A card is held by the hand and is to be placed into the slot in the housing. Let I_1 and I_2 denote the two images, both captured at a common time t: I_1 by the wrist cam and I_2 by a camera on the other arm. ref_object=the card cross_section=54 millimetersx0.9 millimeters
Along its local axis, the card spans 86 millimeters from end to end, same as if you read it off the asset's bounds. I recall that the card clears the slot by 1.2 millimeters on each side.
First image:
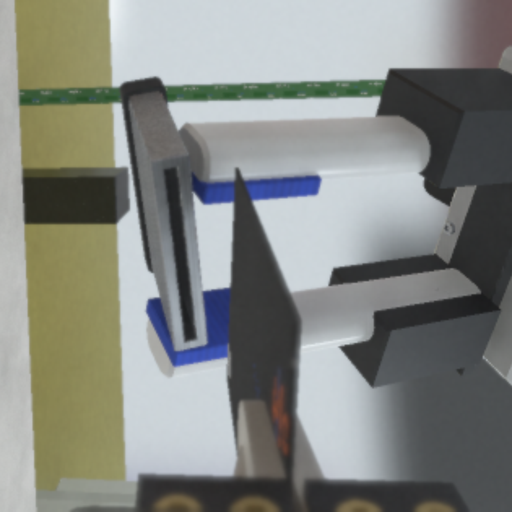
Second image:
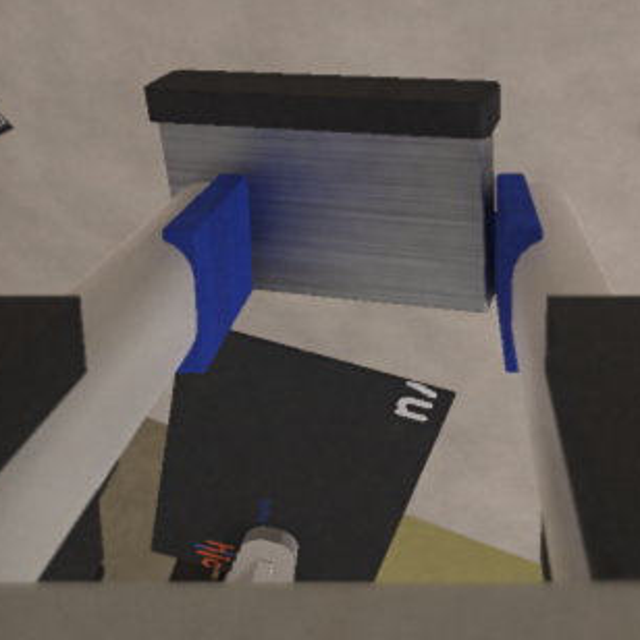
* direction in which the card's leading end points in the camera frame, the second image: [0.26, -0.78, -0.57]
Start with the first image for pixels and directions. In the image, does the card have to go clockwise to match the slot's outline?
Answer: No.
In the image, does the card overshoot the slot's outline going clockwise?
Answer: Yes.
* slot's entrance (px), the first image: [181, 261]
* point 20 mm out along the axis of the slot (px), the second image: [346, 370]
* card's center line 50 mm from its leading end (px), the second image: [280, 498]
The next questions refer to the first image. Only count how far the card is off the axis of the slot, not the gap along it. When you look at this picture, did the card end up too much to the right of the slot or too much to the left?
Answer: right
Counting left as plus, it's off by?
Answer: -10.7 mm
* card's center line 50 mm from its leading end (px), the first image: [254, 380]
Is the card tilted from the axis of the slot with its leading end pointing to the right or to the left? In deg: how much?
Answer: right, 5 degrees
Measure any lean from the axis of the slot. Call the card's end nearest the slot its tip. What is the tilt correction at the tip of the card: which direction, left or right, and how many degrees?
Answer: Left, 5°
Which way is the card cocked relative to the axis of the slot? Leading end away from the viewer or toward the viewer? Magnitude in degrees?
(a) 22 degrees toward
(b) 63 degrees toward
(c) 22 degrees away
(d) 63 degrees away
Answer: c
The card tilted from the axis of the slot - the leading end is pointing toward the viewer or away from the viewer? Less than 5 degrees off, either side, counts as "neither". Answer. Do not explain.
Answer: away
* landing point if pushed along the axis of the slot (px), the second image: [316, 315]
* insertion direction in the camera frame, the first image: [-0.21, -0.45, 0.87]
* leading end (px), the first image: [232, 274]
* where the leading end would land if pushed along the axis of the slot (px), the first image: [222, 252]
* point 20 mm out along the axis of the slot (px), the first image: [200, 316]
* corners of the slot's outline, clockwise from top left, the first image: [164, 170], [177, 167], [196, 339], [184, 342]
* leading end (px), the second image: [321, 355]
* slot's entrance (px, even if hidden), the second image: [338, 286]
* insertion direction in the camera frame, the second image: [-0.04, -0.93, -0.36]
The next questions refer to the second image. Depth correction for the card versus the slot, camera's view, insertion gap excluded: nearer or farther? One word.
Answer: farther
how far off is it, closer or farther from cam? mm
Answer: closer, 9.9 mm
